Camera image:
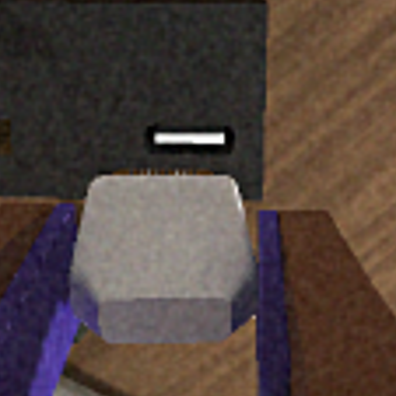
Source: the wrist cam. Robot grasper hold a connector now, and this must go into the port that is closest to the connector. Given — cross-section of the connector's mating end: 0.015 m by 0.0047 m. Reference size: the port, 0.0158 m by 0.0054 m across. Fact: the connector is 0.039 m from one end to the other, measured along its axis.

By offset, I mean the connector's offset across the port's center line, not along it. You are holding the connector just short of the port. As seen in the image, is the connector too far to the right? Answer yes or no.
No
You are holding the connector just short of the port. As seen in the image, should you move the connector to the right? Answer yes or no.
Yes
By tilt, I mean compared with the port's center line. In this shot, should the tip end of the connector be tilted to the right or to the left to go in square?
It should be tilted to the right.
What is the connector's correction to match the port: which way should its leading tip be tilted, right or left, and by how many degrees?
Right, 3.3 degrees
